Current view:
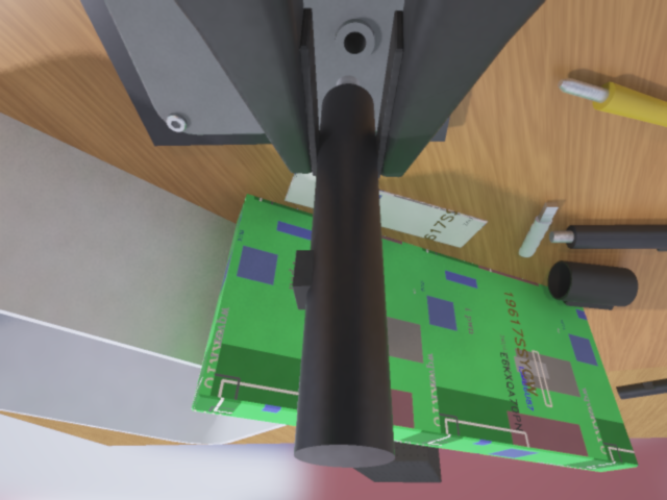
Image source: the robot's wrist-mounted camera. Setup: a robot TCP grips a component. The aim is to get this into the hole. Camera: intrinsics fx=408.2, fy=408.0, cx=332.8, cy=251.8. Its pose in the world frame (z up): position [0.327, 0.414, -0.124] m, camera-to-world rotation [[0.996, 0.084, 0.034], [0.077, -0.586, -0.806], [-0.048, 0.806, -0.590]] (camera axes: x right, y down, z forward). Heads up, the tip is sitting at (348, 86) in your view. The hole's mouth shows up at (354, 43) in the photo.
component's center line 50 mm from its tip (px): (345, 311)
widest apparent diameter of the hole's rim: 23 px
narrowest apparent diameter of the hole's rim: 22 px
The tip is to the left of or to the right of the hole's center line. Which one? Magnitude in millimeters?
left, 1.0 mm
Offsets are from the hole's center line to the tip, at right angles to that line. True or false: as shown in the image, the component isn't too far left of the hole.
False
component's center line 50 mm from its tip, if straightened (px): (337, 317)
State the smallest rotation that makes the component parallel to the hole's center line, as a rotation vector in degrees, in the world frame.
[2, -1, 0]
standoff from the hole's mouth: 18.3 mm
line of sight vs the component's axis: 29.8°
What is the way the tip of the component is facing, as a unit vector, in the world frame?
[-0.02, -0.03, -1.00]
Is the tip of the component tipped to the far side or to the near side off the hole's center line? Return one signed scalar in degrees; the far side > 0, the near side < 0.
+1.9
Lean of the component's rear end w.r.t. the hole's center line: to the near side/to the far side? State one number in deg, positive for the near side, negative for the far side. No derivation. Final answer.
+1.9
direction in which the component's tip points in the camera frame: [0.03, -0.79, 0.62]
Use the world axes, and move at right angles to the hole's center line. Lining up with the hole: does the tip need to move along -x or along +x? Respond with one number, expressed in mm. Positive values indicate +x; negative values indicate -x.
+1.1
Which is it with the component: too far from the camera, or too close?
Too close to the camera, 0.7 mm.
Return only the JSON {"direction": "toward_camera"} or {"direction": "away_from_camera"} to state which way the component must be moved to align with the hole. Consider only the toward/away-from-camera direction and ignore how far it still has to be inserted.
{"direction": "away_from_camera"}
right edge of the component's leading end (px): (360, 86)
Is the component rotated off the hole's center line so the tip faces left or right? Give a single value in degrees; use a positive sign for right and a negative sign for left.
-1.2
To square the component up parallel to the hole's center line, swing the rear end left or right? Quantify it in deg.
left, 1.2°
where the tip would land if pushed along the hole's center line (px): (350, 39)
